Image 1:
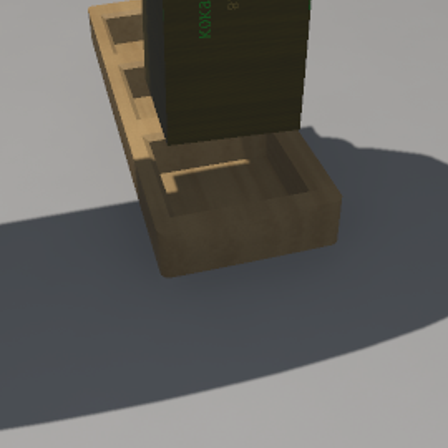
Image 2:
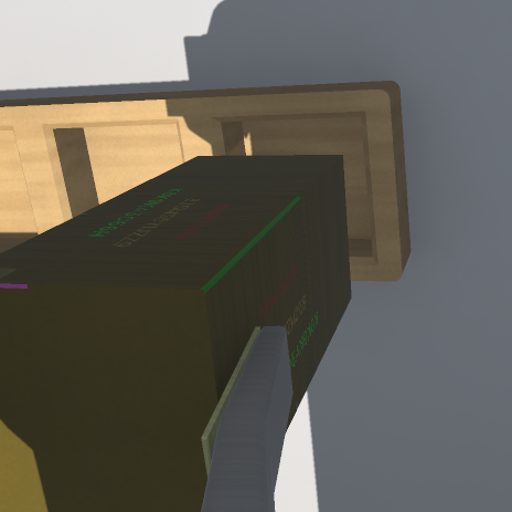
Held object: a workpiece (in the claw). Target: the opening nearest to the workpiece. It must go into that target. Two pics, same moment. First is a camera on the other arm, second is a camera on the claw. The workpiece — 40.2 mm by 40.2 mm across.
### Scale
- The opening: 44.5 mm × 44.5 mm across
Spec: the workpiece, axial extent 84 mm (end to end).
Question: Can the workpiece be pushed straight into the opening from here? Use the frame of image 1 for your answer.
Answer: No. Swing the workpiece's rear end 2° left, pivoting on its leading end. Shift the workpiece 0.002 m right and 0.003 m away from the camera. Then slide it straight in.
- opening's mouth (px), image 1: (225, 160)
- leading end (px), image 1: (218, 102)
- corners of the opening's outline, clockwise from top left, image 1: (148, 137), (266, 117), (310, 187), (175, 212)
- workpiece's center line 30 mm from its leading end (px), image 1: (219, 15)
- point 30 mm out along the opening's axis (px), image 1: (223, 82)
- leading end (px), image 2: (275, 227)
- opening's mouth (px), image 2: (295, 192)
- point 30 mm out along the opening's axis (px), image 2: (259, 226)
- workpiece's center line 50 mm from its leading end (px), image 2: (193, 309)
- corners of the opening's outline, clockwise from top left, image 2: (218, 123), (359, 118), (371, 259), (238, 258)
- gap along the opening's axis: 0.024 m
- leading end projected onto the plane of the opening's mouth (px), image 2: (303, 199)
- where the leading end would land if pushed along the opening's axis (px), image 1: (220, 165)

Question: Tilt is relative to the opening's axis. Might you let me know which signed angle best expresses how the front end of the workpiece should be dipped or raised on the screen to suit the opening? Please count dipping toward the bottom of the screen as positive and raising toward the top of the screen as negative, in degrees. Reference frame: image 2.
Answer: -2°

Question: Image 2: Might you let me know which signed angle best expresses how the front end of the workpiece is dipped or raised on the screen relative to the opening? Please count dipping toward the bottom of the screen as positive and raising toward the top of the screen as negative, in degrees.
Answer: +2°
